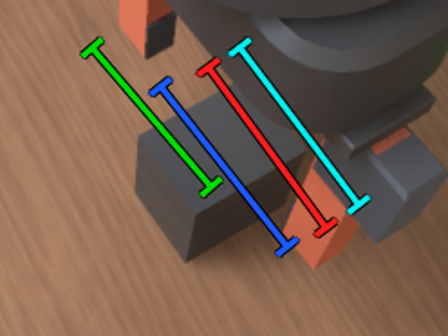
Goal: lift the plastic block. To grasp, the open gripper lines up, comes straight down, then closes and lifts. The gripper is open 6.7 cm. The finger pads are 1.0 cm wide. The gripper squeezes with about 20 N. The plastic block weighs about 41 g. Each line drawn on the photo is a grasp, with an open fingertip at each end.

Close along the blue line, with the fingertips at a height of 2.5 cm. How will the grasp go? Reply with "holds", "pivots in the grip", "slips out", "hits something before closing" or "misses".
holds
